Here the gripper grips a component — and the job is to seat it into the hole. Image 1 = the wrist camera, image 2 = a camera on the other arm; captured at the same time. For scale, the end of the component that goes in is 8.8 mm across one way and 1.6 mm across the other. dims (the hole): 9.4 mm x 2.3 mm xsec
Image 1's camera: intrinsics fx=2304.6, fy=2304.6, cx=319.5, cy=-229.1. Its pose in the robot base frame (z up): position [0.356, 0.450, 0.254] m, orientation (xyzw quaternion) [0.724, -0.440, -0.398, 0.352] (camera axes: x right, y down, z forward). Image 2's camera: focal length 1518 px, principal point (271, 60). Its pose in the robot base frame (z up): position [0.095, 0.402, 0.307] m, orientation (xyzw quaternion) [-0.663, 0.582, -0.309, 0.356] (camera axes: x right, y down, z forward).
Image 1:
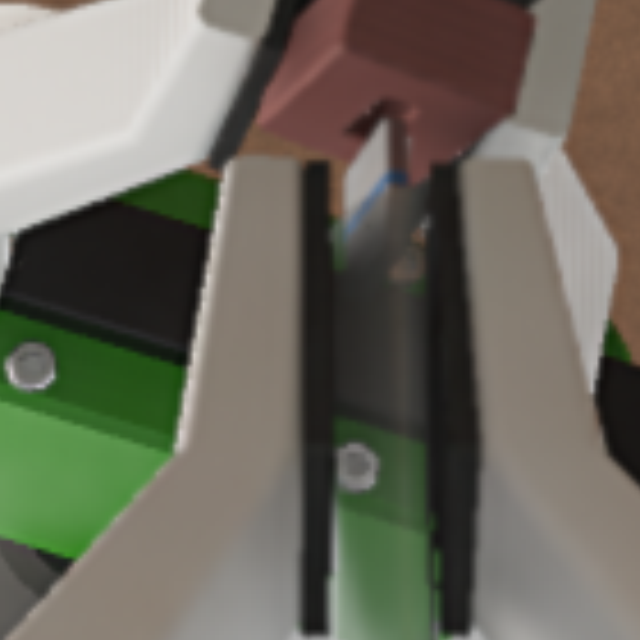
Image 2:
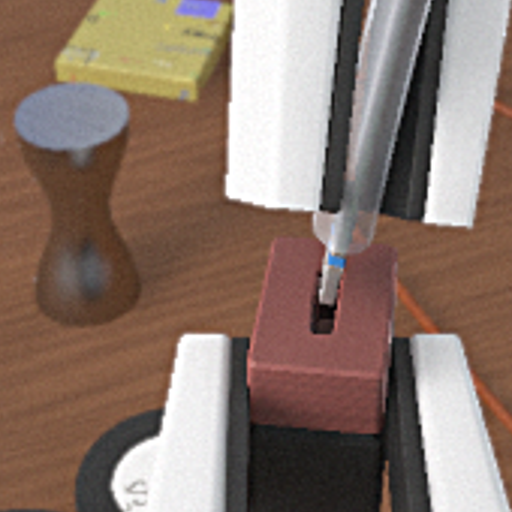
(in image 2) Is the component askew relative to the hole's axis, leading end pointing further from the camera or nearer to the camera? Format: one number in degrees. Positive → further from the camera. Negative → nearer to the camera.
-13
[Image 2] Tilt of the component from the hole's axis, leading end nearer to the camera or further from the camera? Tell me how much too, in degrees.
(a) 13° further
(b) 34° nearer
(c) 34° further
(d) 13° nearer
d
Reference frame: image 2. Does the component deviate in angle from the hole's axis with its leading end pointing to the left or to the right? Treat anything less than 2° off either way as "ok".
Left
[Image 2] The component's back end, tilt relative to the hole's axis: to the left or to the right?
Right
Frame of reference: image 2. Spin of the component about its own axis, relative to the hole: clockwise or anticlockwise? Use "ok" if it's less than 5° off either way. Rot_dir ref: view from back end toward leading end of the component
ok
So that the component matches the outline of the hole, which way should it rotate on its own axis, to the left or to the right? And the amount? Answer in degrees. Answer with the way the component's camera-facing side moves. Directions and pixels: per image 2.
1° left
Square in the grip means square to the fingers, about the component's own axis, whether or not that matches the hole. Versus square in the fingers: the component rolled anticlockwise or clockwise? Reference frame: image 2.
Clockwise
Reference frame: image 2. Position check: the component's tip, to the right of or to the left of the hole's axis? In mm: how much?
0 mm
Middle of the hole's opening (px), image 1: (379, 122)
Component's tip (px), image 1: (376, 147)
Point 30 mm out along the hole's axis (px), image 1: (262, 552)
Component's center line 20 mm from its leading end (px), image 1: (380, 423)
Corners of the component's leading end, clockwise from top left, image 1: (385, 116), (407, 120), (366, 177), (345, 174)
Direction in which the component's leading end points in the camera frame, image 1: [0.00, -0.78, 0.63]
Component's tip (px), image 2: (328, 284)
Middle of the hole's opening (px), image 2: (325, 300)
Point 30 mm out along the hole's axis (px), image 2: (329, 36)
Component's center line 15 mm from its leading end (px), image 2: (363, 145)
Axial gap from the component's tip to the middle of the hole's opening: 2 mm
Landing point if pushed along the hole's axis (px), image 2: (328, 299)
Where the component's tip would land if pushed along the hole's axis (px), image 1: (382, 123)
